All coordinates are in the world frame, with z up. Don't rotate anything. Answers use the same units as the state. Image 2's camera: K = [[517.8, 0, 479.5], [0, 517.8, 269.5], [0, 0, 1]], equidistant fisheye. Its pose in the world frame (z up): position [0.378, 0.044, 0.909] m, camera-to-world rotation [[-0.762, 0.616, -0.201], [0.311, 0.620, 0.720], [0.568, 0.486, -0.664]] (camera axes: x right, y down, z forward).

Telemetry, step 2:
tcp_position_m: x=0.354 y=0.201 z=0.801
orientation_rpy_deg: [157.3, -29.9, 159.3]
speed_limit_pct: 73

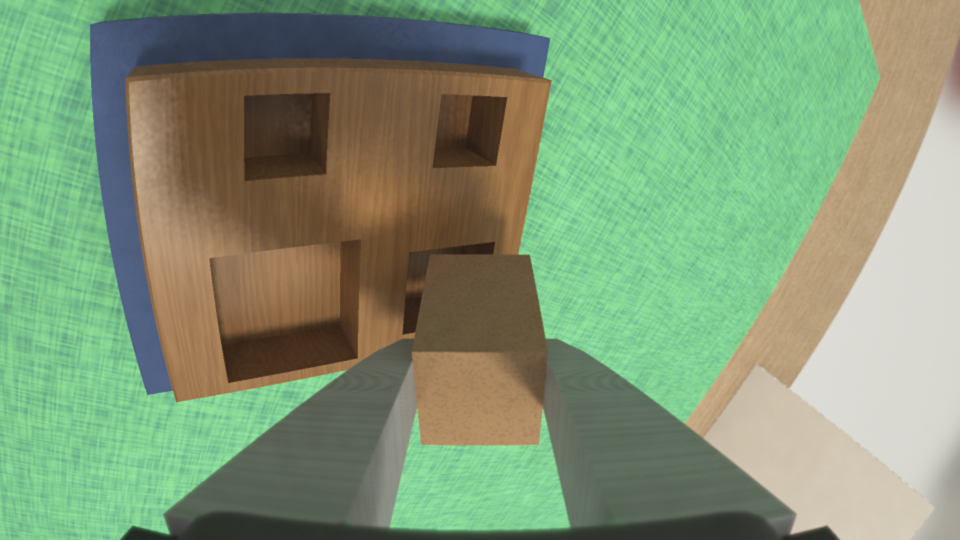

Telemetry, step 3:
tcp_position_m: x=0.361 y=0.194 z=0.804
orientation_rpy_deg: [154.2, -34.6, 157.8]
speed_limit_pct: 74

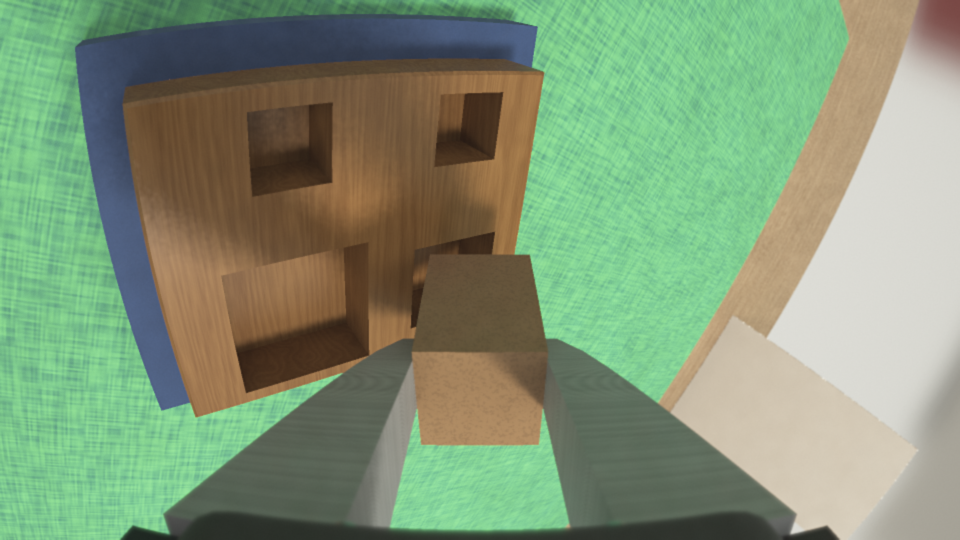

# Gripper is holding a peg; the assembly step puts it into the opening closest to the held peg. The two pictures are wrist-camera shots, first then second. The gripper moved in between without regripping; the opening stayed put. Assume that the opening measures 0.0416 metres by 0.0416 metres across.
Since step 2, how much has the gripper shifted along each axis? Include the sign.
x=0.007 y=-0.007 z=0.003
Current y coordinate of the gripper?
0.194
